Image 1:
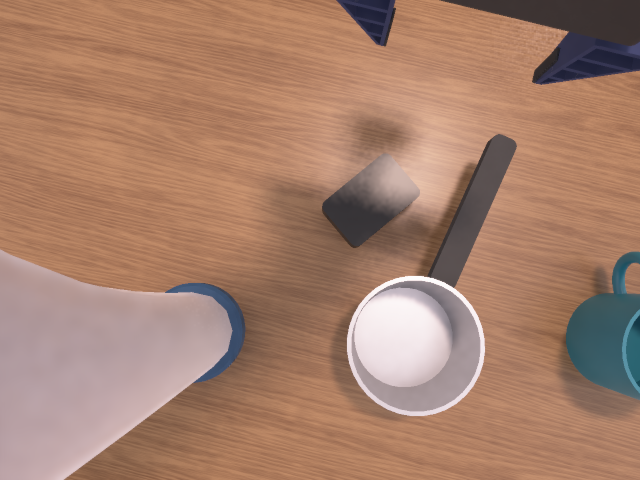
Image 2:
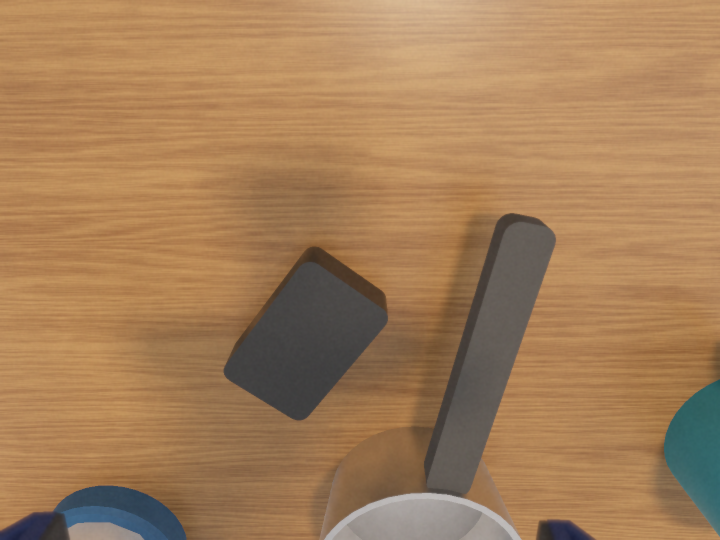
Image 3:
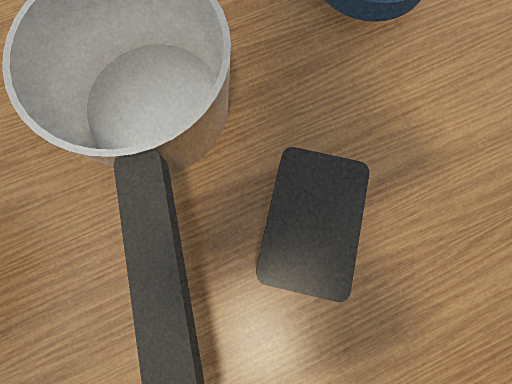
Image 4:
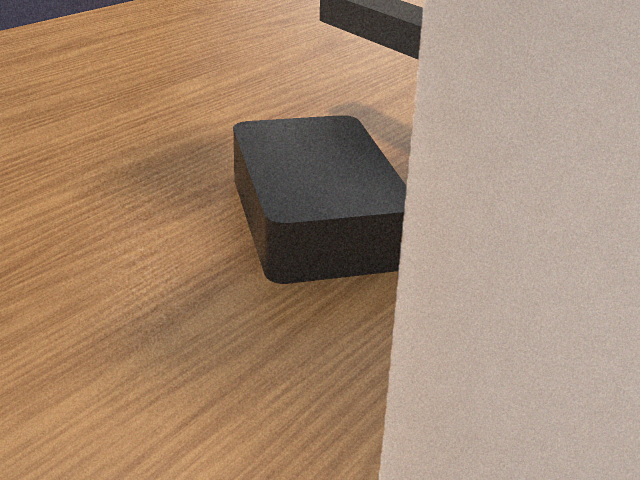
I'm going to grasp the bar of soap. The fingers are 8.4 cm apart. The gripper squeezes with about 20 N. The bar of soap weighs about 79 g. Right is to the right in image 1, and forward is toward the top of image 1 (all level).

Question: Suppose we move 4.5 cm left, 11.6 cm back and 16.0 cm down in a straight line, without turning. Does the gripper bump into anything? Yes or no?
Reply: Yes
